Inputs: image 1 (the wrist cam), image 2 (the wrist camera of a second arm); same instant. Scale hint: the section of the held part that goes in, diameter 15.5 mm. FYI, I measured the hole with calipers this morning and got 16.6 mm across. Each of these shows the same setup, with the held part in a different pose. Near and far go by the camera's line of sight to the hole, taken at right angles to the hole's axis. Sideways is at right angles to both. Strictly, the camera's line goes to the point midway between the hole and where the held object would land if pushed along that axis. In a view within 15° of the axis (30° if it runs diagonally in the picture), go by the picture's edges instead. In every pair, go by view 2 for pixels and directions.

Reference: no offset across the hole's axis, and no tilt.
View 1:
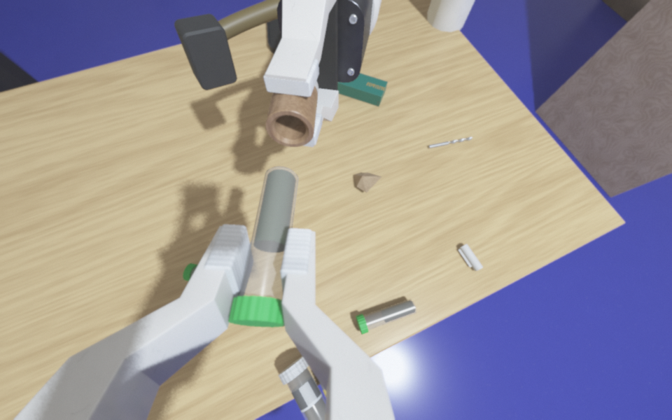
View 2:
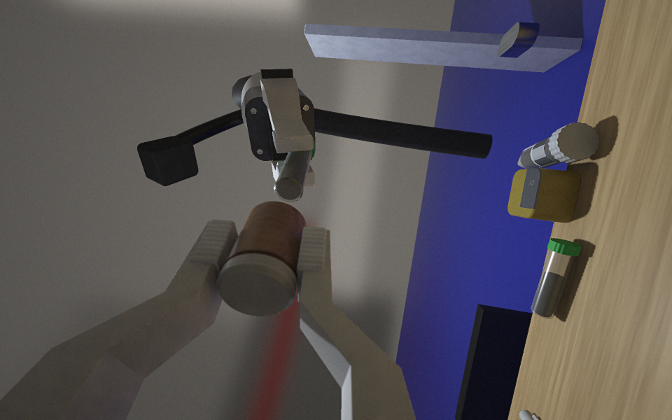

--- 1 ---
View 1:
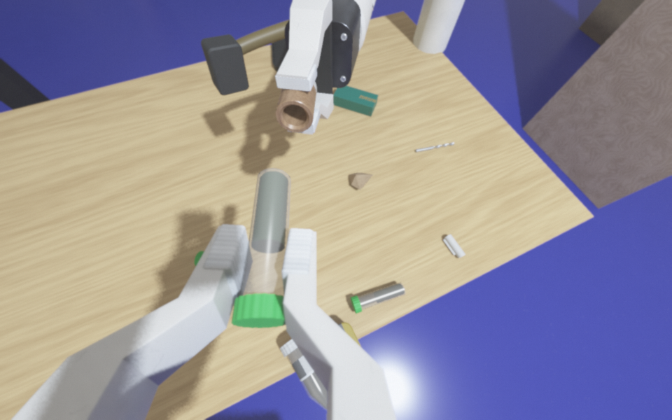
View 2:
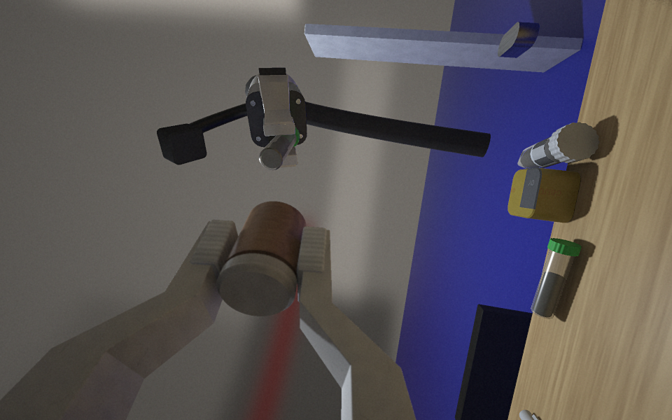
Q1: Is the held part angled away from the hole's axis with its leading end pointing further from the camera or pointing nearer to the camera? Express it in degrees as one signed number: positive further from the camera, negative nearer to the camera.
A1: -4
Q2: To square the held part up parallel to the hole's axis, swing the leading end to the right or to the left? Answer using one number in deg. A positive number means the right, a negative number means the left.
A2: +3
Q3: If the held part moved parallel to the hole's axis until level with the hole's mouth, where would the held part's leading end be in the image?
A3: [235, 224]
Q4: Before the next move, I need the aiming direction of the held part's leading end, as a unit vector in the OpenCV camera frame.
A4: [-0.03, 0.49, -0.87]
